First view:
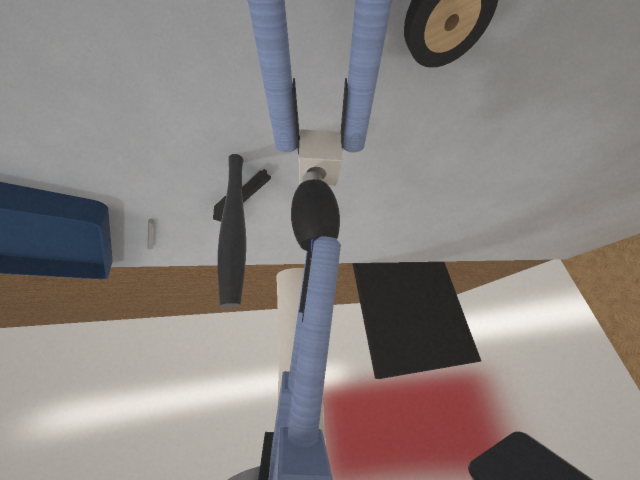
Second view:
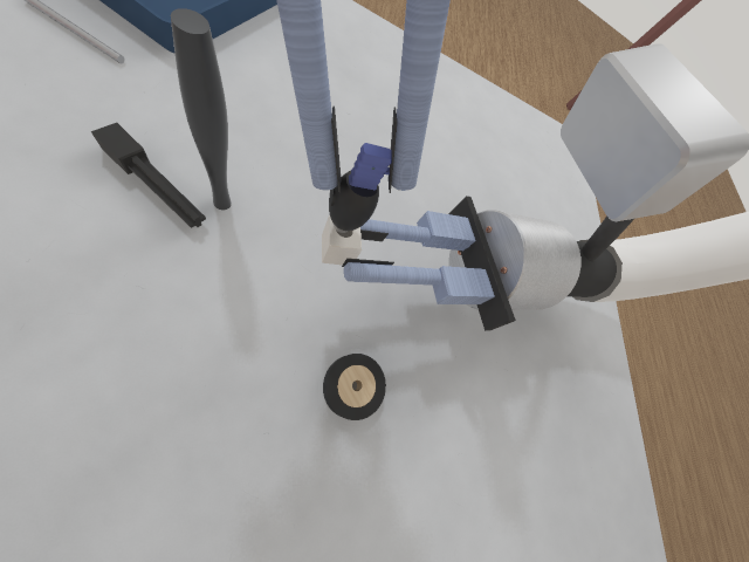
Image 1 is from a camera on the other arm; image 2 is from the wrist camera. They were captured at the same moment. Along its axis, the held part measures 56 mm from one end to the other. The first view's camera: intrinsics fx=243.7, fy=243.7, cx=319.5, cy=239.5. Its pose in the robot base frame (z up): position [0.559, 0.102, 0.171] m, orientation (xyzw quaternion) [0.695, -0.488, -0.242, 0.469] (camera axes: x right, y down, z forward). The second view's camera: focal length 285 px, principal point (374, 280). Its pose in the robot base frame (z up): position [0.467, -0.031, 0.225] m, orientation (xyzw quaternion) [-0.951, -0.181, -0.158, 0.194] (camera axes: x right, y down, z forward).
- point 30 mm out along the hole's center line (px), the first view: (315, 226)
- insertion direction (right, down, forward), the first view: [0.00, -0.89, 0.45]
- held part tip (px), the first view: (311, 177)
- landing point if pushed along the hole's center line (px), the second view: (341, 226)
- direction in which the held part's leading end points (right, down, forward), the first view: [-0.08, -0.90, 0.43]
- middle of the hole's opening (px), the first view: (316, 173)
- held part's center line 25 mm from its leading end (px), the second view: (354, 198)
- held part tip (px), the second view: (341, 225)
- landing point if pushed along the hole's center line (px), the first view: (312, 176)

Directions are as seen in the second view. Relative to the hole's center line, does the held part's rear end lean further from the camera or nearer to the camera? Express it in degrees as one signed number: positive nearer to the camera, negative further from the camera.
4.9

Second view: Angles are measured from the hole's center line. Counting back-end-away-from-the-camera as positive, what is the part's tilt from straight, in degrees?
-4.9 degrees
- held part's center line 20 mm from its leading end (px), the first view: (314, 211)
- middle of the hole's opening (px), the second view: (344, 230)

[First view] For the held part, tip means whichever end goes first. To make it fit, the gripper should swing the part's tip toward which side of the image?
Right

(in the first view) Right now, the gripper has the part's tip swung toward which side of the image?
Left
